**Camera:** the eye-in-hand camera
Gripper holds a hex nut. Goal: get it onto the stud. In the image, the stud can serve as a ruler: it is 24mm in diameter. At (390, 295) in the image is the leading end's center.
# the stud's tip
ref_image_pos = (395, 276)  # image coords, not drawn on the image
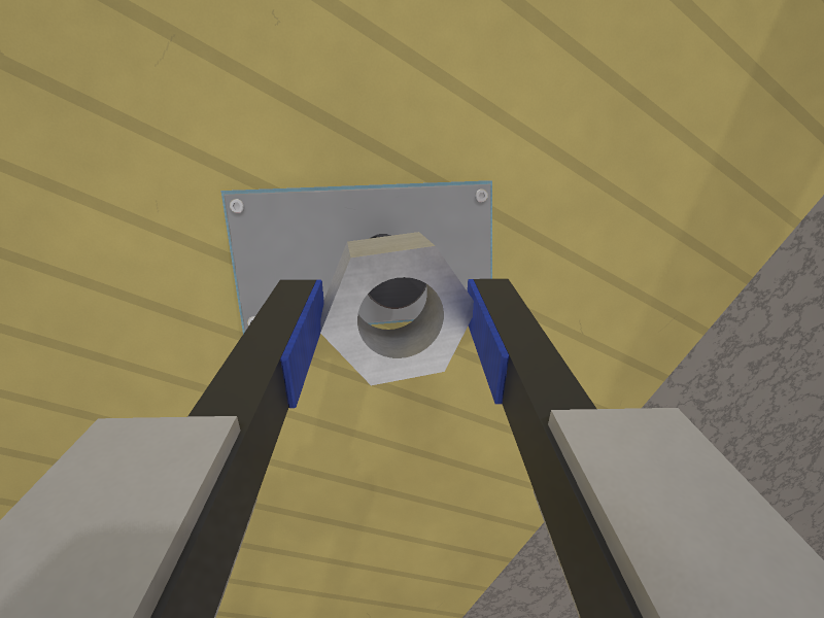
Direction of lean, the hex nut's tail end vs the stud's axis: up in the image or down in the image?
Down
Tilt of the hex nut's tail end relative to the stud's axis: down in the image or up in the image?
Down
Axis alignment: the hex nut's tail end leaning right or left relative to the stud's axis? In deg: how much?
Right, 3°
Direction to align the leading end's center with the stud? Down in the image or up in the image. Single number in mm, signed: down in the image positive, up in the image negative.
-4.5
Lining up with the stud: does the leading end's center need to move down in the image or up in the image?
Up
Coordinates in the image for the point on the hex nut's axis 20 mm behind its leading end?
(401, 318)
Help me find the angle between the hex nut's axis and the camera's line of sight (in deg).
21°
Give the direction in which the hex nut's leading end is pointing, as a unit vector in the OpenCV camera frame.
[-0.20, -0.36, 0.91]
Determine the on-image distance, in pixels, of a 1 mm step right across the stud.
2.9
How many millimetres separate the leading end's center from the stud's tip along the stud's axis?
Hard to tell from nearly end-on: roughly 0 to 14 mm. A look from the side would settle it.
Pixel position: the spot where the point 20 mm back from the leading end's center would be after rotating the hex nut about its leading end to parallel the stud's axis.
(397, 309)
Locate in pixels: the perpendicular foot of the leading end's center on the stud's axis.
(398, 281)
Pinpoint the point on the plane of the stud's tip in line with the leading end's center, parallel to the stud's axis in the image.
(388, 289)
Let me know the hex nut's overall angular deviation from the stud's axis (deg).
9°
